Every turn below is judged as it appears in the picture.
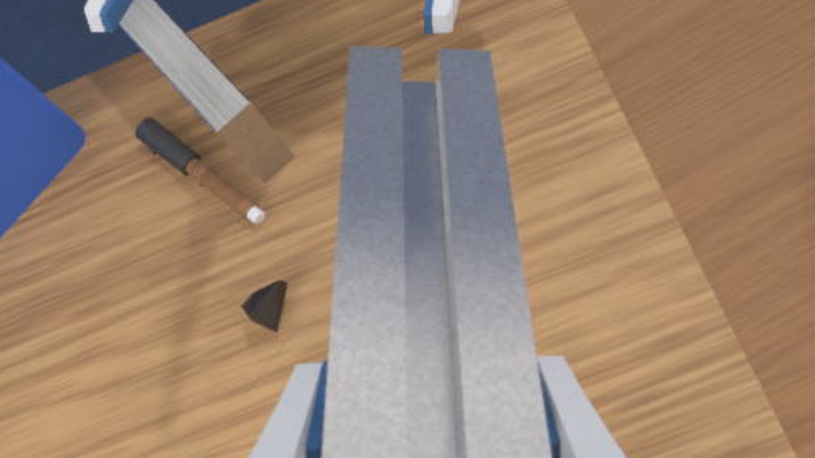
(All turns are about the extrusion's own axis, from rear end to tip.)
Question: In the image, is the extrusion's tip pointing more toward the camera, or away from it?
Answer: away
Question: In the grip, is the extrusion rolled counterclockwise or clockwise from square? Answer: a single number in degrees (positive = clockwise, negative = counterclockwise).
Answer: +5
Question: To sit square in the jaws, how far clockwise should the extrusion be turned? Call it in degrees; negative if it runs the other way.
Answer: -5
